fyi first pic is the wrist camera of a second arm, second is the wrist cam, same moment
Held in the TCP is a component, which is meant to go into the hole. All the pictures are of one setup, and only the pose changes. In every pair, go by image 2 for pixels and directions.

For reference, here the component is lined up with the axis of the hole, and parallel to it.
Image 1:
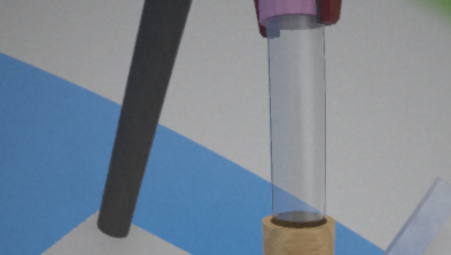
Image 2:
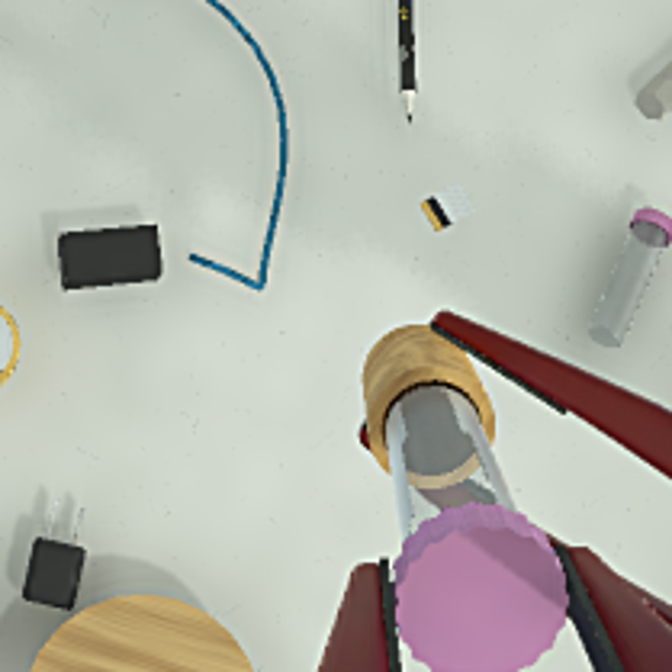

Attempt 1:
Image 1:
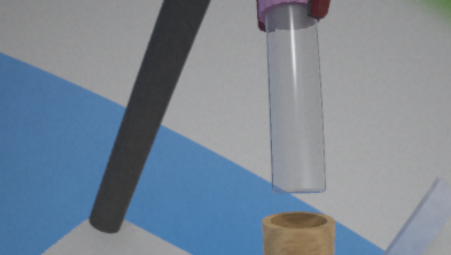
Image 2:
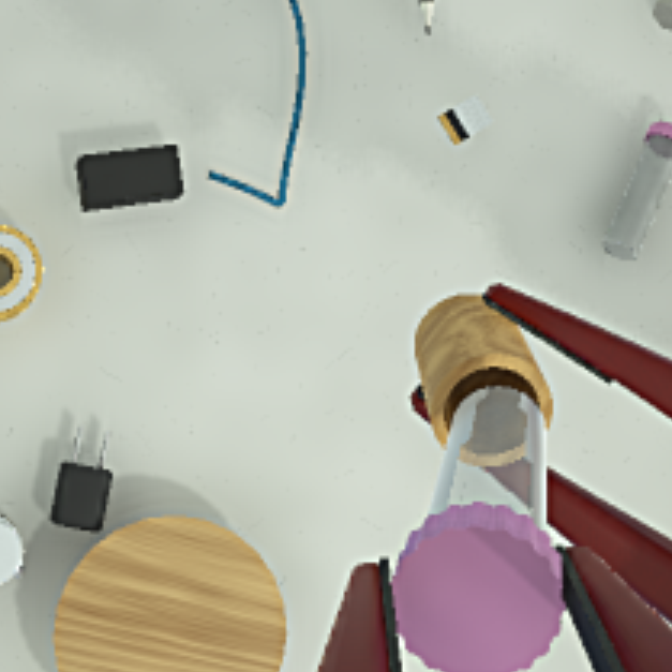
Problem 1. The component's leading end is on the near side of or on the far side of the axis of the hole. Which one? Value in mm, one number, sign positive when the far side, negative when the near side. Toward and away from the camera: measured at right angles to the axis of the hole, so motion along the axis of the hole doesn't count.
0
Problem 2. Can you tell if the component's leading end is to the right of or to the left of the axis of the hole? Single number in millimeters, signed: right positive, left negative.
0
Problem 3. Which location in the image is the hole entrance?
x=492, y=412
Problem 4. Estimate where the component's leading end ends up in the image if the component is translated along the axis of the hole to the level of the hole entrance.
x=491, y=410

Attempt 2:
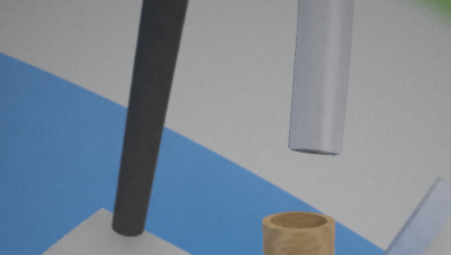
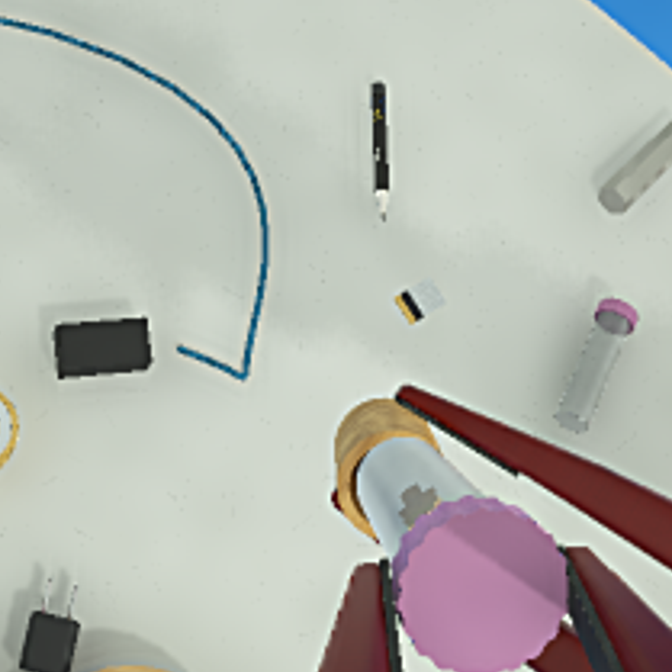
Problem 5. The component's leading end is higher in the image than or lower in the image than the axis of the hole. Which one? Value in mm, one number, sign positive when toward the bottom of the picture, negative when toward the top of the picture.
-8
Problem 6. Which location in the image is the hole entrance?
x=394, y=486
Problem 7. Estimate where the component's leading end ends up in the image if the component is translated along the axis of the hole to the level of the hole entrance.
x=394, y=454

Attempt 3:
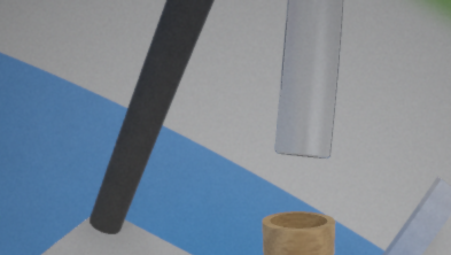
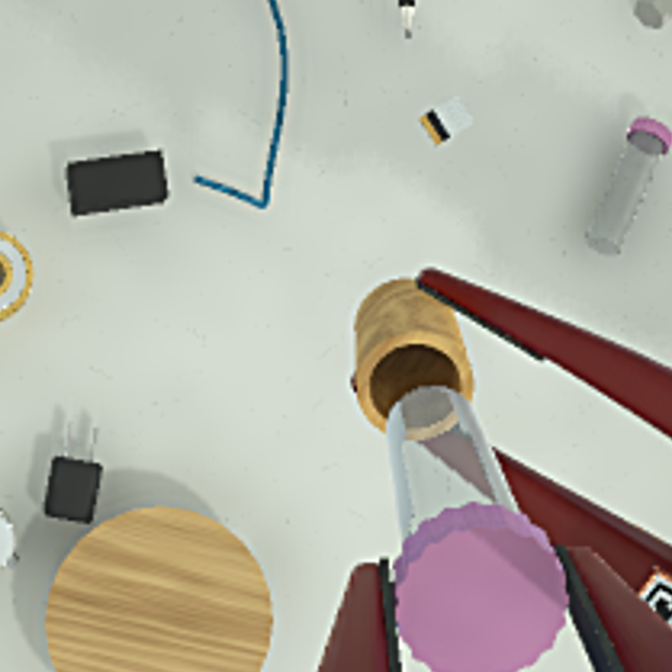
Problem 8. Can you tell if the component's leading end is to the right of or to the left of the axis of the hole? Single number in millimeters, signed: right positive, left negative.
2
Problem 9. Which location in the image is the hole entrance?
x=415, y=387
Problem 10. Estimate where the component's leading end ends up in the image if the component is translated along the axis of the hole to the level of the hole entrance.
x=424, y=386

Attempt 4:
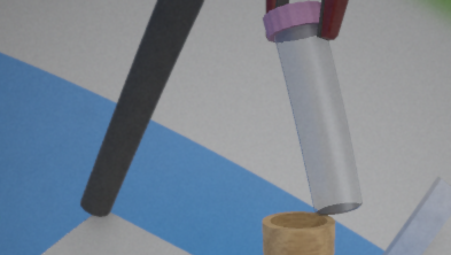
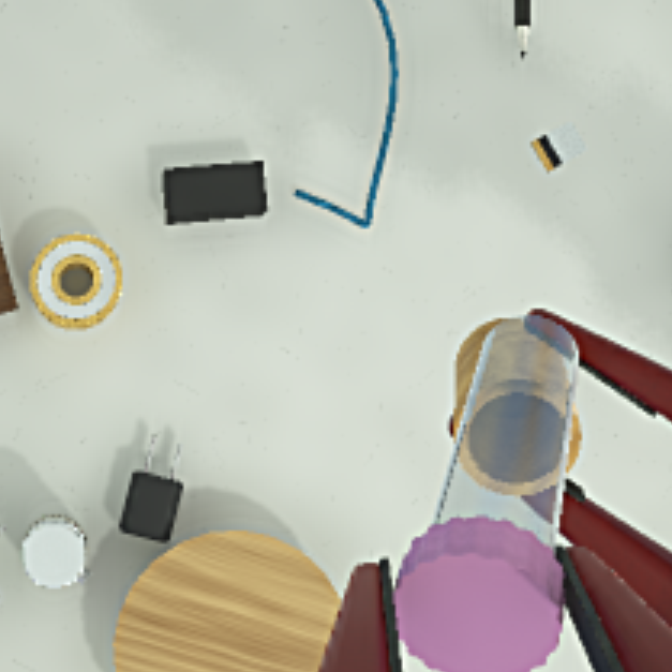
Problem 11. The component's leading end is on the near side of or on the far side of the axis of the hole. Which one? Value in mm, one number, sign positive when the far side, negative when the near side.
-20
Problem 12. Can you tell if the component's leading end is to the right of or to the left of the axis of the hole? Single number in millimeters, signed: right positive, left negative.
5
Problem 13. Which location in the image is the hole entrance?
x=517, y=439
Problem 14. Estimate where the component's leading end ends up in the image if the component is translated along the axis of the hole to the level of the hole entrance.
x=530, y=353

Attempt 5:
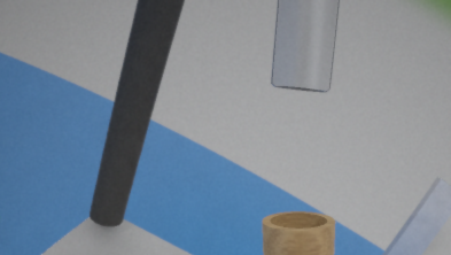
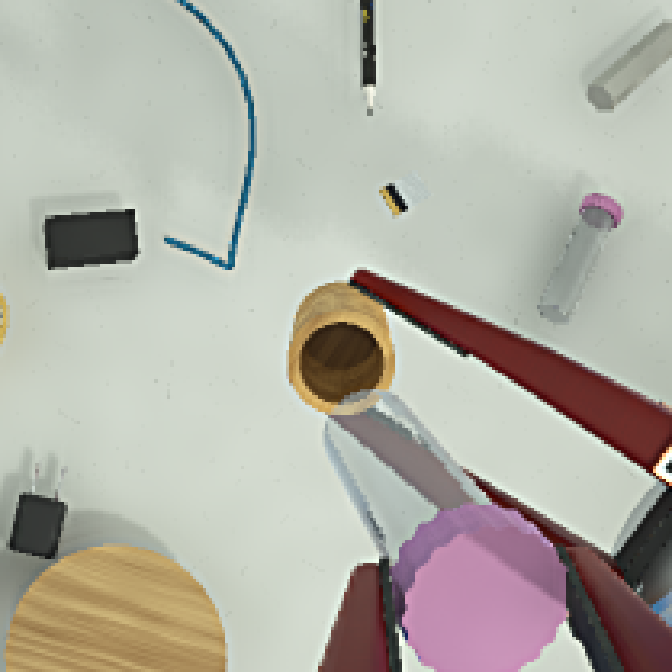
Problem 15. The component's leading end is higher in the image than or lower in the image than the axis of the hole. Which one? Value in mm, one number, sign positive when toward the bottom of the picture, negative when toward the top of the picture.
3
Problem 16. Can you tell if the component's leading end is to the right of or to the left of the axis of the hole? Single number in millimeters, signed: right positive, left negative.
6
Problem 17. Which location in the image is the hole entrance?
x=341, y=363
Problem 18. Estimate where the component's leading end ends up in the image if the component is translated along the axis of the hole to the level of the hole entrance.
x=363, y=375
